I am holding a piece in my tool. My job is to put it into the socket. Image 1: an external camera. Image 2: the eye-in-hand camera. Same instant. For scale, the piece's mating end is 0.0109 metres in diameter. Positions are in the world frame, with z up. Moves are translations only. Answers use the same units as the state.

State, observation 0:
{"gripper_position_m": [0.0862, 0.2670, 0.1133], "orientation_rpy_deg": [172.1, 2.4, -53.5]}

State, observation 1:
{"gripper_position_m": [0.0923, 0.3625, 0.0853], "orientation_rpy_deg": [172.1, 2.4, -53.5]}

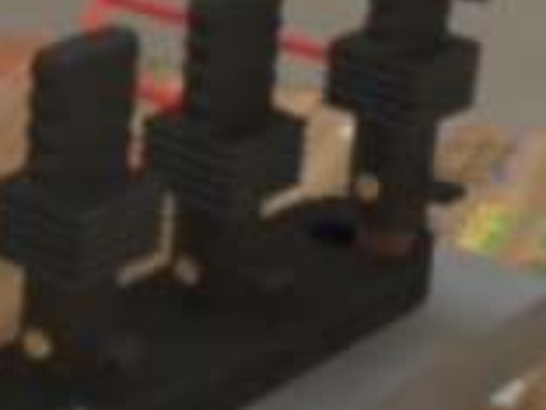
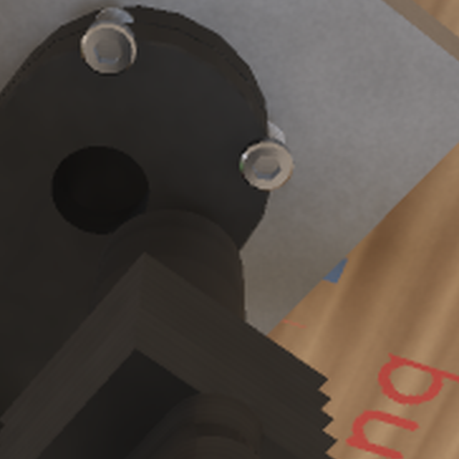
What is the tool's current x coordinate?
0.0923
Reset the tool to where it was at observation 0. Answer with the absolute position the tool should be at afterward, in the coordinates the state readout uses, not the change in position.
[0.0862, 0.2670, 0.1133]
